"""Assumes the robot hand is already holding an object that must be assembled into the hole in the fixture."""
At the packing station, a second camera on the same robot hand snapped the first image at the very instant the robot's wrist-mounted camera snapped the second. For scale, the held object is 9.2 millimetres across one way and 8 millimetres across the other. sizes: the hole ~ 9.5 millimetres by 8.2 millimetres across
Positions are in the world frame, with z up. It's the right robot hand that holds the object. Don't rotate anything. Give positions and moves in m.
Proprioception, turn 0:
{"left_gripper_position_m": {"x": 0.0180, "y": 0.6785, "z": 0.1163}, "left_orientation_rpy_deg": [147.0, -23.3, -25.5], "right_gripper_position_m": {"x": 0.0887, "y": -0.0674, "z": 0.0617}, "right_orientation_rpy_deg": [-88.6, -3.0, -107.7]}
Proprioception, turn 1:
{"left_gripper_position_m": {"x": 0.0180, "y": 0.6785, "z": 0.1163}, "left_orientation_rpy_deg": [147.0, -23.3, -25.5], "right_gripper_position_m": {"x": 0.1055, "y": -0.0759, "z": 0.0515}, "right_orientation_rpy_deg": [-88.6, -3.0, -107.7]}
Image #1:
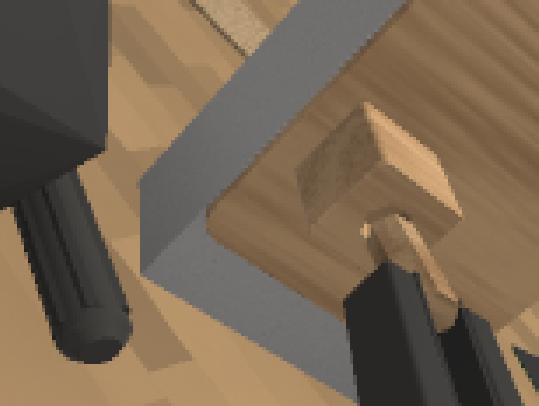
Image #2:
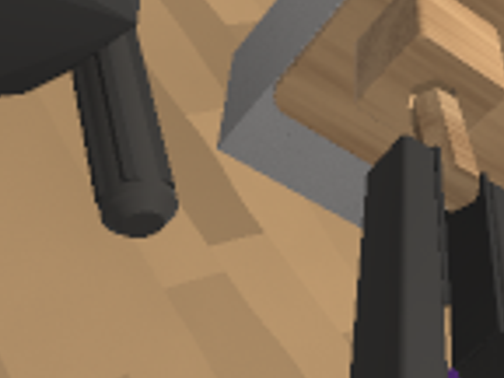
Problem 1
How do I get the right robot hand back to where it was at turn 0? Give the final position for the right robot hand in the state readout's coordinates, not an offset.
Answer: {"x": 0.0887, "y": -0.0674, "z": 0.0617}
